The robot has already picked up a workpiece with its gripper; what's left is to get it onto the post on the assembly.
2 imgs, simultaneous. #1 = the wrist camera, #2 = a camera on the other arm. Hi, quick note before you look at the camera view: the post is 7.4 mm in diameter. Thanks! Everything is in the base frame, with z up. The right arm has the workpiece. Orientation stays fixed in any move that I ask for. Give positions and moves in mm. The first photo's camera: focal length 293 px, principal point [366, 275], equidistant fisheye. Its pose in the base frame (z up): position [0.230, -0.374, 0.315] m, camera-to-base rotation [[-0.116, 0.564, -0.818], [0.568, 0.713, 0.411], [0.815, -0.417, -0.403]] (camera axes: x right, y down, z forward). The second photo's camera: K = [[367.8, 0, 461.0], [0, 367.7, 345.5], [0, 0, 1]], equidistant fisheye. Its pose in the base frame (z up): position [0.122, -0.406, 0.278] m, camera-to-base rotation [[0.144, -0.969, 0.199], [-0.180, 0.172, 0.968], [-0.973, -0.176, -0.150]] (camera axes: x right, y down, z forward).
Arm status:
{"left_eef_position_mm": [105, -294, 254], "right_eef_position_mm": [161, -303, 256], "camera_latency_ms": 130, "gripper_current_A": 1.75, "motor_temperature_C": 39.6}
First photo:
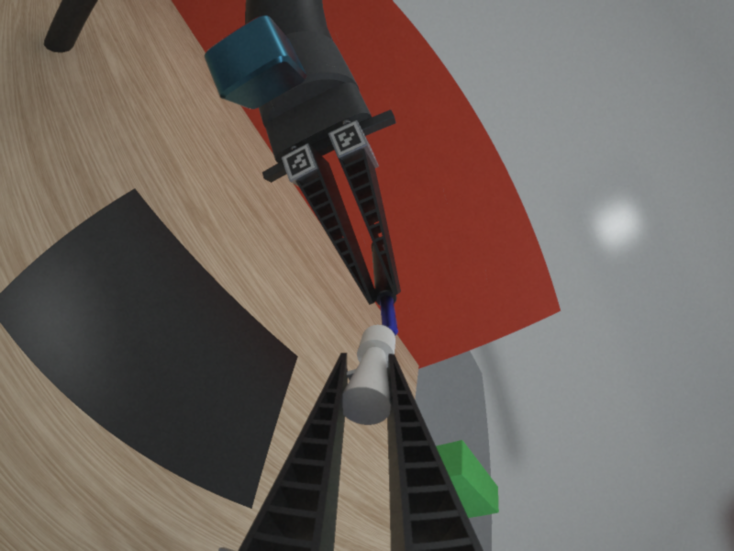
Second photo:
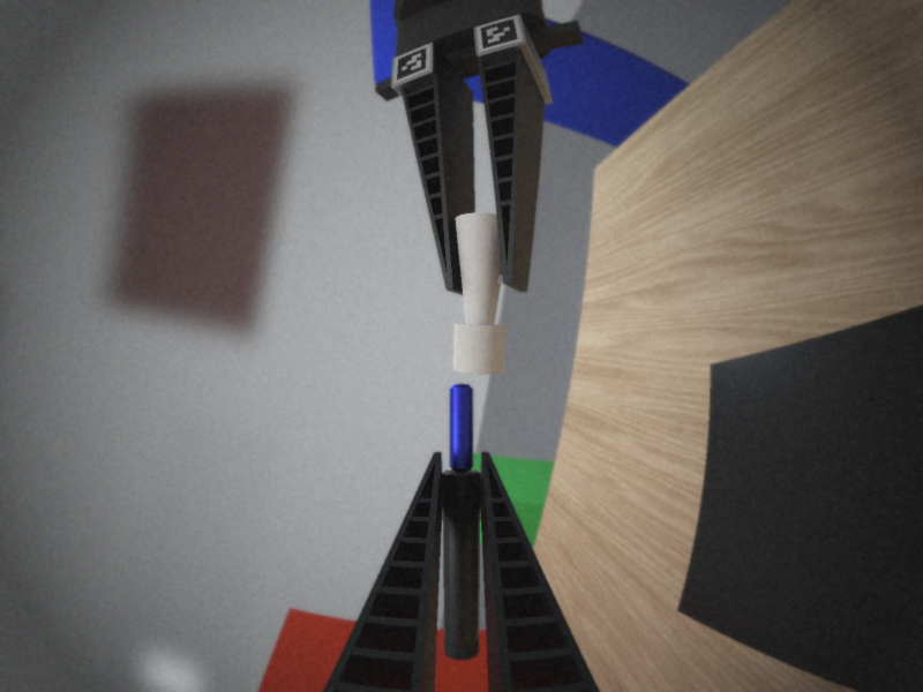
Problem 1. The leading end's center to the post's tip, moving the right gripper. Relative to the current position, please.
[-5, 3, 4]
